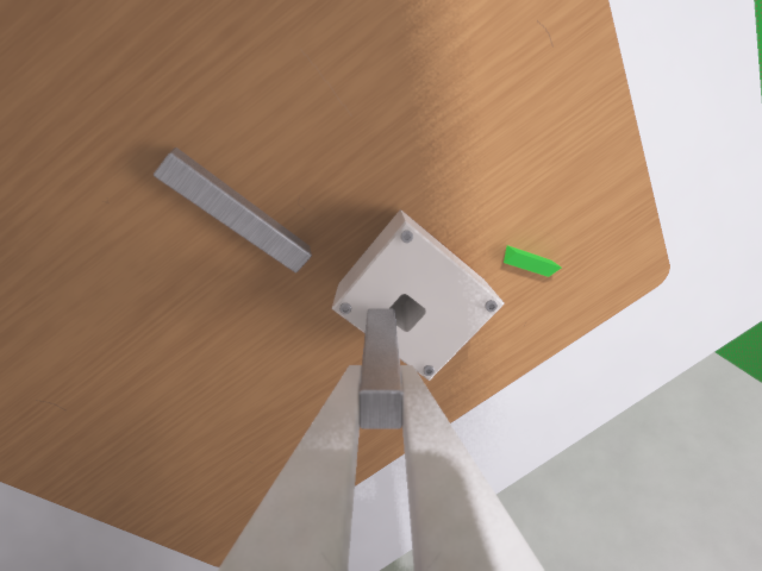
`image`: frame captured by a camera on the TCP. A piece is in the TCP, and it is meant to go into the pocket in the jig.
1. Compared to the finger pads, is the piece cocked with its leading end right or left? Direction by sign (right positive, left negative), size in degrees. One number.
0
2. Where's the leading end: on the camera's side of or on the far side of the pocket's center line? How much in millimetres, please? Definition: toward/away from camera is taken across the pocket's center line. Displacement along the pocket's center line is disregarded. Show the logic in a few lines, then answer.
Leading end at (380, 321), pocket at (405, 313)
Gap along the axis ≈ 0.5 mm
Pushed straight in, it lands at (380, 320)
Its miss has a component of 5.0 px away from the camera
Scale that way ≈ 1.69 px/mm
Offset = 5.0 / 1.69 = 3.0 mm
So: far side, 3.0 mm
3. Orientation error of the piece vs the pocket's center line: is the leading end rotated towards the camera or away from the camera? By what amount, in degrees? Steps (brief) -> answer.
If it were straight, the piece would be seen about 23° from end-on
It's seen about 21° from end-on
Its back end leans 23 - 21 = 2° towards the camera, so its leading end points away from the camera
So: away, 2°
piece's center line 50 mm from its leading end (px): (380, 362)
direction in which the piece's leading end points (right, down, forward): [0.00, -0.27, 0.96]
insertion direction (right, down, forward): [-0.01, -0.31, 0.95]
